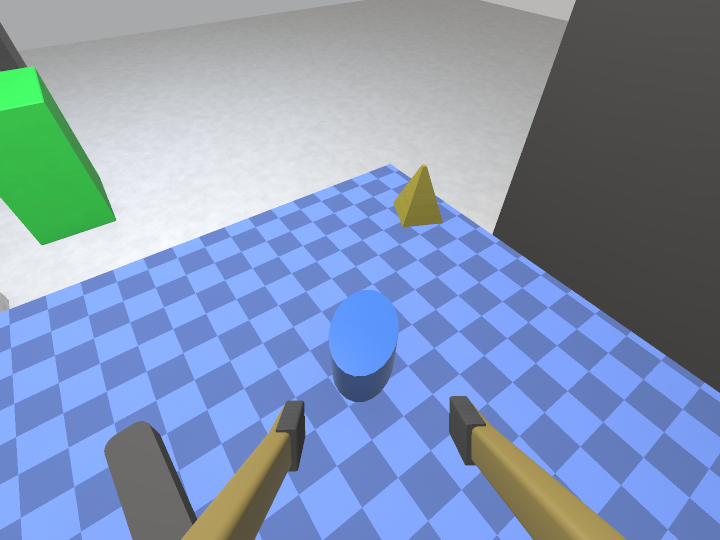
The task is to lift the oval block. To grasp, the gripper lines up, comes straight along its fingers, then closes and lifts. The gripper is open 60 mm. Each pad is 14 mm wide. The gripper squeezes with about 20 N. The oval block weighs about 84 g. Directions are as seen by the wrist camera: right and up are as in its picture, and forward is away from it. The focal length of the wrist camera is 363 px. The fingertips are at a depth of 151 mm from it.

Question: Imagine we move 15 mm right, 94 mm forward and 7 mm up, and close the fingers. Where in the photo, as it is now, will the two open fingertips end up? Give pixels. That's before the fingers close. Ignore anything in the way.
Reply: (348, 351) and (436, 349)

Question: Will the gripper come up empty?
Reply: Yes.
